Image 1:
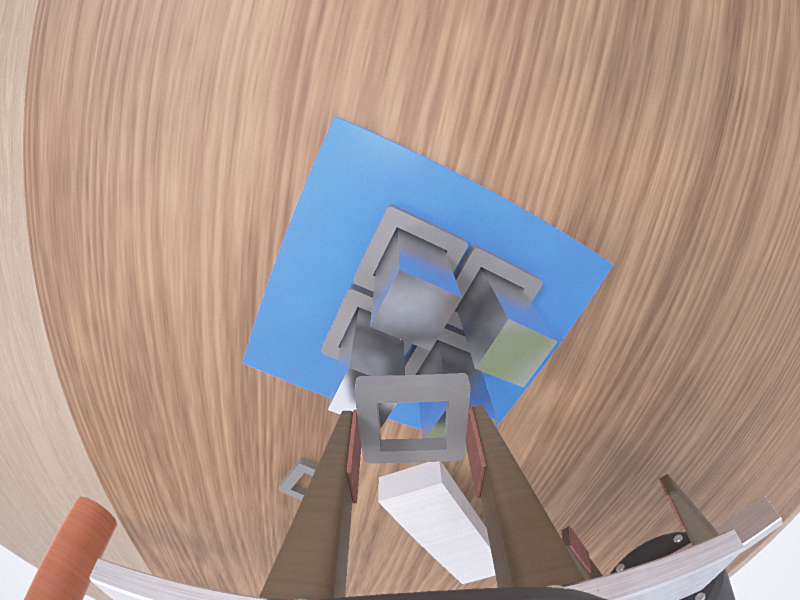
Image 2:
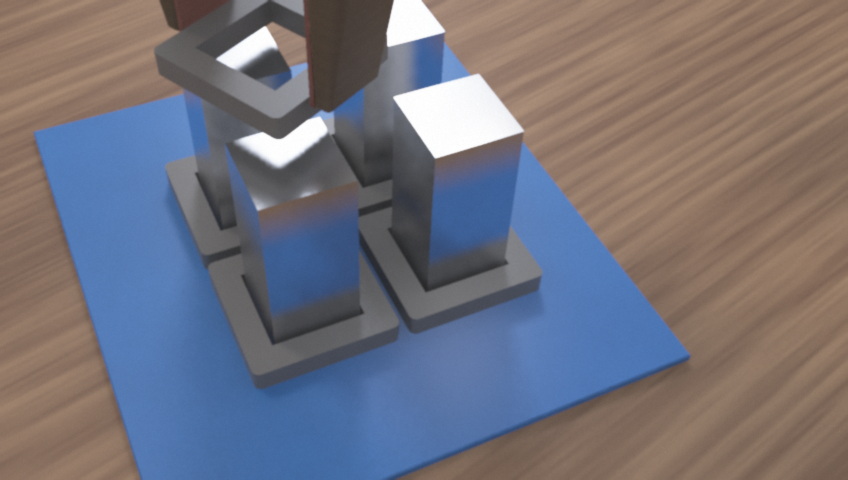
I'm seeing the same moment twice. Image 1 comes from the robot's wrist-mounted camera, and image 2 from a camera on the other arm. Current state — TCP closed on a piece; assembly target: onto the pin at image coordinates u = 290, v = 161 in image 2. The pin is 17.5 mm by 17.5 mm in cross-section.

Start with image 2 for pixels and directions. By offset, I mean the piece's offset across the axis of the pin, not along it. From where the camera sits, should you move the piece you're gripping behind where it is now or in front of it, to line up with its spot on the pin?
In front

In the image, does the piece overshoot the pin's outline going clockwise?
No.

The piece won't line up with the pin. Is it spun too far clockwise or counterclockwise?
It's spun 27.6° too far counterclockwise.

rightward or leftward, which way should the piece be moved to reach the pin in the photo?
rightward
